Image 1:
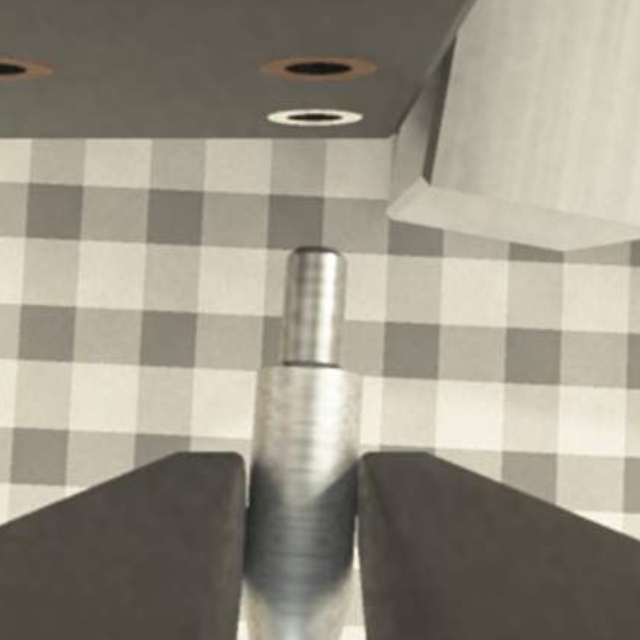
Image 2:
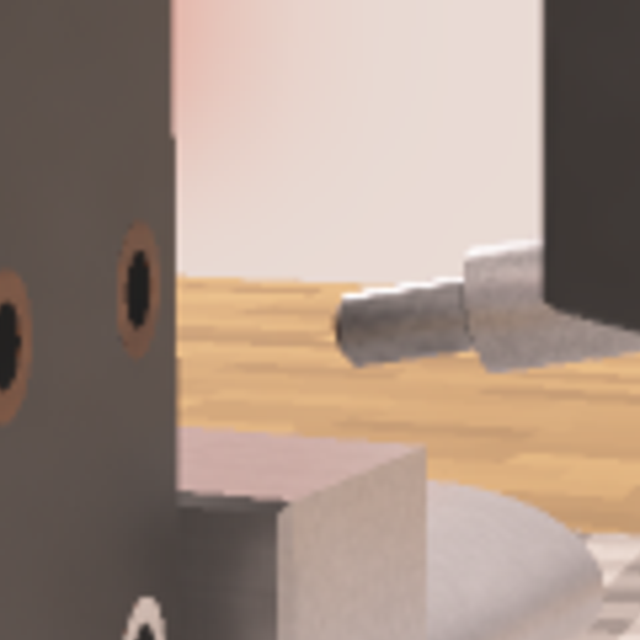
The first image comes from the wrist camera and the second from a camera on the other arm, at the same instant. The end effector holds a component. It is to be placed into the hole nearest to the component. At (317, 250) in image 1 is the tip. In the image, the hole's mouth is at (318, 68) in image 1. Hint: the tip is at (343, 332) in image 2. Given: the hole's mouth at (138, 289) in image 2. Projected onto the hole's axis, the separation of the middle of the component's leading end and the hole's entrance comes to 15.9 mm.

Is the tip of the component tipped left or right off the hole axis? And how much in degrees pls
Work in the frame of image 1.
right, 3°
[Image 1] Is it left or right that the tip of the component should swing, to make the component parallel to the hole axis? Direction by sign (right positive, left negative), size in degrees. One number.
-3
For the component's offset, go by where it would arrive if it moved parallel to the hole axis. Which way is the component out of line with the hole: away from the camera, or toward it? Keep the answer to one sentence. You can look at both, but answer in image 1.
It is out of line away from the camera.
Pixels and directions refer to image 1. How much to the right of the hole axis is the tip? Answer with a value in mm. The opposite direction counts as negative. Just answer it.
-0.1
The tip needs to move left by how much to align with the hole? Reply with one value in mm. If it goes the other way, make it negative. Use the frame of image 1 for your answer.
-0.1
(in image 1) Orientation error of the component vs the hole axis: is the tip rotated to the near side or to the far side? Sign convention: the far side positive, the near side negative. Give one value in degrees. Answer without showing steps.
11
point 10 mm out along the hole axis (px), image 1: (318, 181)
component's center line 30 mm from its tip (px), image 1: (295, 604)
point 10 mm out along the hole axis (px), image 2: (266, 293)
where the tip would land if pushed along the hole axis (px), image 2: (138, 325)
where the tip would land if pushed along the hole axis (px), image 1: (317, 74)
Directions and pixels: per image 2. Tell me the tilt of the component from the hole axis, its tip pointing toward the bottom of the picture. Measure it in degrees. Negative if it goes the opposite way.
10
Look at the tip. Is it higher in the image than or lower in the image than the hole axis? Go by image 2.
lower
